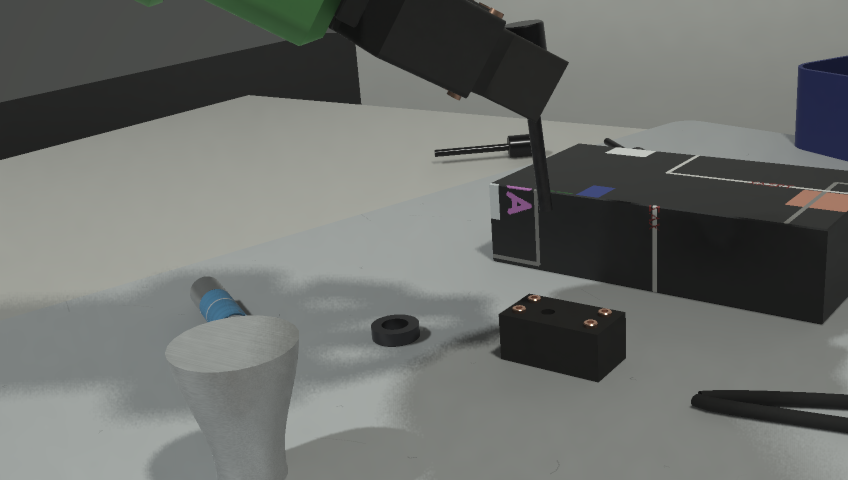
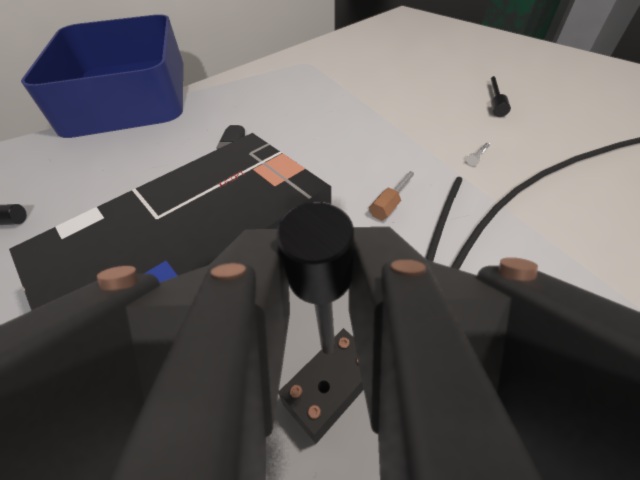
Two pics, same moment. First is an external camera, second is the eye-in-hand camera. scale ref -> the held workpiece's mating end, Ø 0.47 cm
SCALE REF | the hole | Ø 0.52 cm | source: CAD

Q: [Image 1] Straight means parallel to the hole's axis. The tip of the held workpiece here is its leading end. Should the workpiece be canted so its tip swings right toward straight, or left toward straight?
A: Left
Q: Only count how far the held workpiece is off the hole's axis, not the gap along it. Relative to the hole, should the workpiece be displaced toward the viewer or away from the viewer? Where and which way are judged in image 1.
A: Away from the viewer
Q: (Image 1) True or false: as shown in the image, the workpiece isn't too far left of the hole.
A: True
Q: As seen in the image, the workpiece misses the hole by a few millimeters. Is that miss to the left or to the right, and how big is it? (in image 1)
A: To the right, 1 mm
